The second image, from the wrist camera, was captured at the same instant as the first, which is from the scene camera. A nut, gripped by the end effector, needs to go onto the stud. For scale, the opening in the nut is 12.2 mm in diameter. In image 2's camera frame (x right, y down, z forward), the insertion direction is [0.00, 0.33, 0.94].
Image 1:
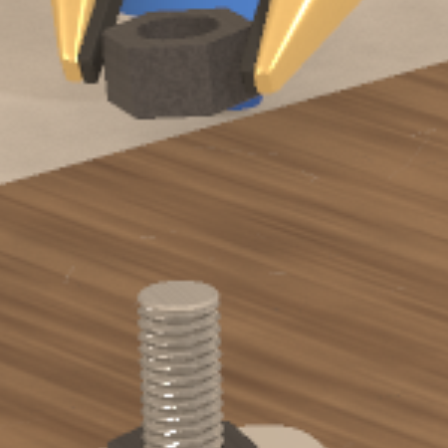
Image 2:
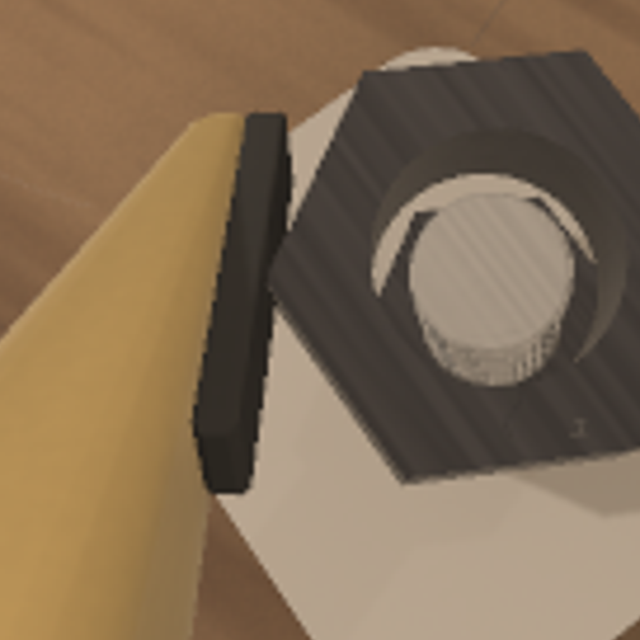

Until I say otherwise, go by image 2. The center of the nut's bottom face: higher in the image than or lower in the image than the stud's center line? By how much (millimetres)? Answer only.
5.2 mm lower
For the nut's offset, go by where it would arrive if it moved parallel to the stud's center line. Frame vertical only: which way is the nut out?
Toward the bottom
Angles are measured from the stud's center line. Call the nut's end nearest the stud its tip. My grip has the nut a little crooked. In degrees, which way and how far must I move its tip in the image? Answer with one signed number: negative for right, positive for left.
-4°
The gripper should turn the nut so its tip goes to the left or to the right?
So the tip goes to the right.
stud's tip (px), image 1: (178, 293)
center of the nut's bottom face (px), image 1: (185, 98)
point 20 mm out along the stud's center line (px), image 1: (174, 157)
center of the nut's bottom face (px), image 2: (485, 286)
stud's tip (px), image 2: (491, 270)
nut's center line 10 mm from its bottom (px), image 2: (499, 254)
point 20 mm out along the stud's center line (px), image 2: (490, 215)
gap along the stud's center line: 27.0 mm
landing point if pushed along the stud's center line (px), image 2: (487, 344)
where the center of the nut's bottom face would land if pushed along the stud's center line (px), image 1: (190, 281)
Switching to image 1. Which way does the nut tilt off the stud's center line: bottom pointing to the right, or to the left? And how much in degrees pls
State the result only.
4 degrees right
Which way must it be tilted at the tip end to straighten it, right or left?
left
